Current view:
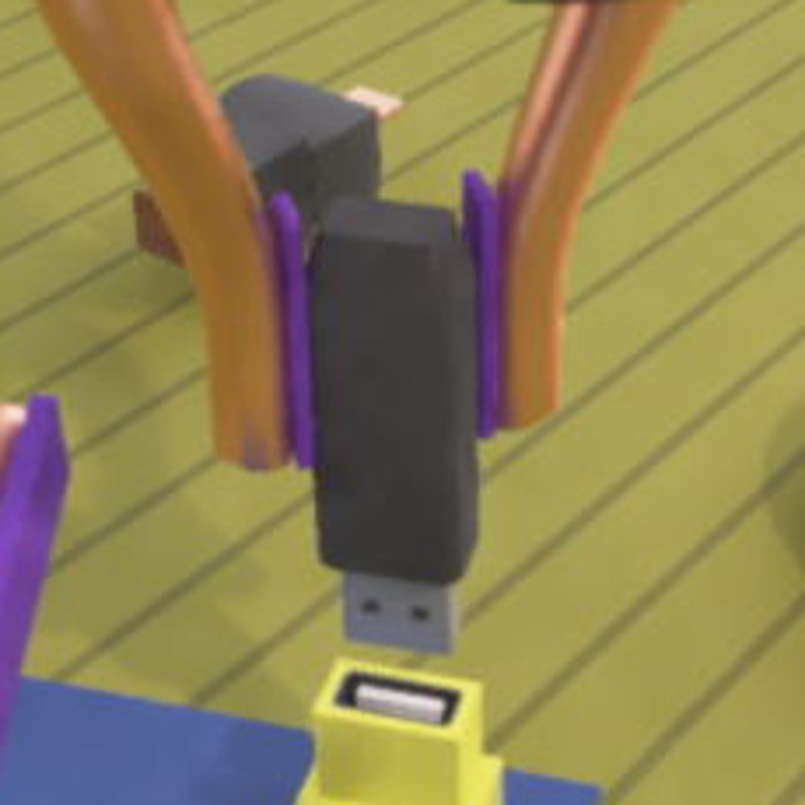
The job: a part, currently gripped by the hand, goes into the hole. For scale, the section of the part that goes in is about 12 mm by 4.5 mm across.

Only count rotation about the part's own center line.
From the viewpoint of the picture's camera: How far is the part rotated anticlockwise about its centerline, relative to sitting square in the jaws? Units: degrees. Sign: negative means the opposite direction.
-30
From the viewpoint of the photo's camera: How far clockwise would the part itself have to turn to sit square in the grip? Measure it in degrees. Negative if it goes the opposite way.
-30
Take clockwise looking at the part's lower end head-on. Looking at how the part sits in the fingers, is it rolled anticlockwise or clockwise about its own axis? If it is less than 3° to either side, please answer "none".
Anticlockwise
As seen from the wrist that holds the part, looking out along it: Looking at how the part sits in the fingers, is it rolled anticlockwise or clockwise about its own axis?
Clockwise
